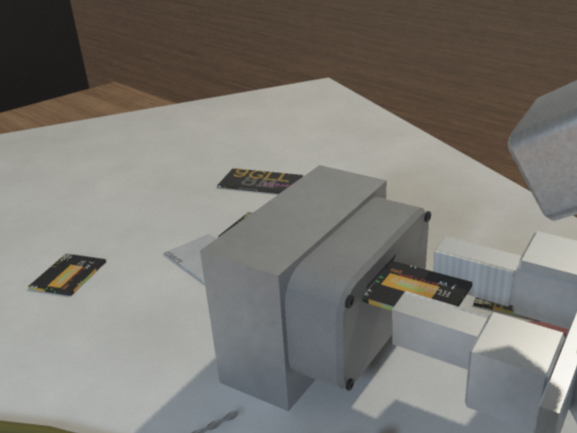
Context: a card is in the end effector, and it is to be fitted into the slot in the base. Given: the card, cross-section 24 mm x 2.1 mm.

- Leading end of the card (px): (378, 280)
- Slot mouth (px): (382, 271)
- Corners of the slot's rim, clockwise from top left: (396, 253), (396, 259), (367, 291), (367, 285)
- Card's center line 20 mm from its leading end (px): (427, 294)
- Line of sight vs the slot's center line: 69°
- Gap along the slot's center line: 1 mm
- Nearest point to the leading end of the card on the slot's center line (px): (383, 272)
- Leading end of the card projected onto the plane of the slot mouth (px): (376, 280)
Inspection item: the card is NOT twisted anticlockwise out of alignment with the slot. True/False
False
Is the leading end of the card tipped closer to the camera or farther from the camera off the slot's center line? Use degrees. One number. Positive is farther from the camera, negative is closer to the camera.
3
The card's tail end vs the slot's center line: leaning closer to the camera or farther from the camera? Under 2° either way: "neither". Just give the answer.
Closer
